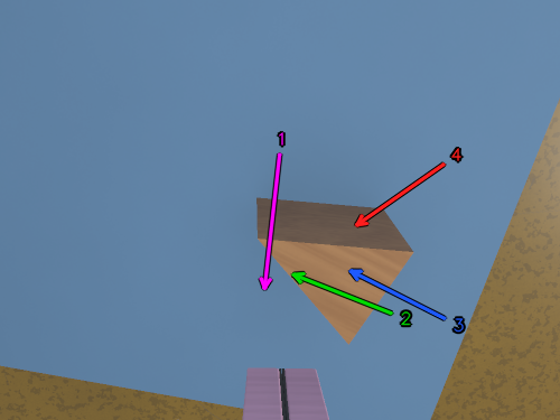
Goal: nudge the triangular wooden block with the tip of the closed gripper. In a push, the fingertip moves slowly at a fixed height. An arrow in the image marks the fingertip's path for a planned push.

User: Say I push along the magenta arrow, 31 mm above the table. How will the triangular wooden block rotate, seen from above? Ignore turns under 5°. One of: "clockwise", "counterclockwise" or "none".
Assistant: counterclockwise
